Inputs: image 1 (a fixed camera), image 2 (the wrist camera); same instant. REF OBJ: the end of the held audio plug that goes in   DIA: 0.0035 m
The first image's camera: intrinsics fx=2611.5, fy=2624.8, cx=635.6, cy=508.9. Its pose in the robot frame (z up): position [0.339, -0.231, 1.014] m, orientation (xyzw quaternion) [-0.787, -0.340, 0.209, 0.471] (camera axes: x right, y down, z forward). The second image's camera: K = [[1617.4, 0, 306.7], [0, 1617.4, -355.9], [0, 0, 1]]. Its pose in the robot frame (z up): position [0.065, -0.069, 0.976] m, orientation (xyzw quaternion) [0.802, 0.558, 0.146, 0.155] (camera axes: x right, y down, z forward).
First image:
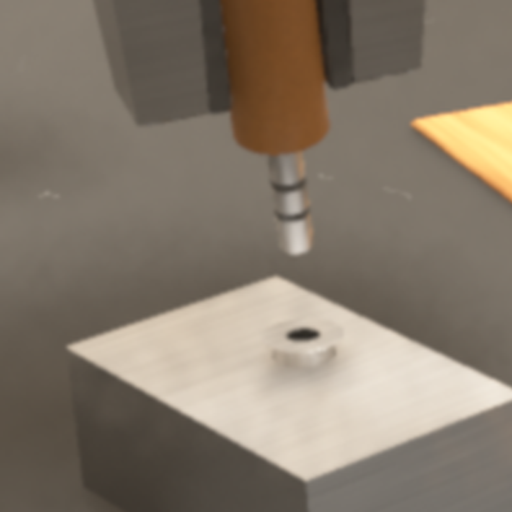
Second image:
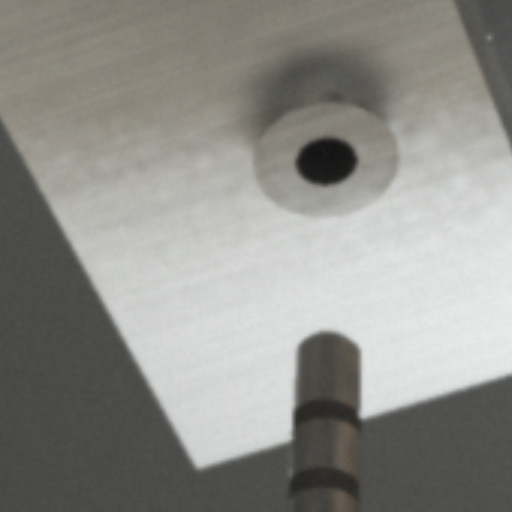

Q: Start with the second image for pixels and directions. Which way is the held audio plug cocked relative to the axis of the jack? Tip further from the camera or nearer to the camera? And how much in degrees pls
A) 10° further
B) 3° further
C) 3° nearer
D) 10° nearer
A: D
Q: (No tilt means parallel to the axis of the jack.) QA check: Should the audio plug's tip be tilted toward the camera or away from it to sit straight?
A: The tip should be tilted 10° away from the camera.
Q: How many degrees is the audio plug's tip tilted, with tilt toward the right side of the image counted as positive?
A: 7°
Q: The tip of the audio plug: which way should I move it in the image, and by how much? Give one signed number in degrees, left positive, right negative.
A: 7°
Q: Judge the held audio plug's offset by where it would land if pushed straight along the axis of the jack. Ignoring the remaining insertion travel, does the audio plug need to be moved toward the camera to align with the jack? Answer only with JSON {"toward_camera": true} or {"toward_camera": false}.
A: {"toward_camera": true}
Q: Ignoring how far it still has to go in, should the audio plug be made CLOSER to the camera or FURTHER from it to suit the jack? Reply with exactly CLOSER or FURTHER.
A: CLOSER
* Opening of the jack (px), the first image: (303, 335)
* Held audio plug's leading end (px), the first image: (297, 247)
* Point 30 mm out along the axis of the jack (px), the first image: (282, 59)
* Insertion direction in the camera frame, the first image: [0.01, 0.88, 0.47]
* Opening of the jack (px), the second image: (326, 161)
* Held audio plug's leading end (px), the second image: (328, 342)
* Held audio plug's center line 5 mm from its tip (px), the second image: (326, 433)
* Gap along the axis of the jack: 11 mm
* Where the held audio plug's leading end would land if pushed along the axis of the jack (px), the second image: (315, 195)
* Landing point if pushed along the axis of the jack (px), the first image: (304, 345)
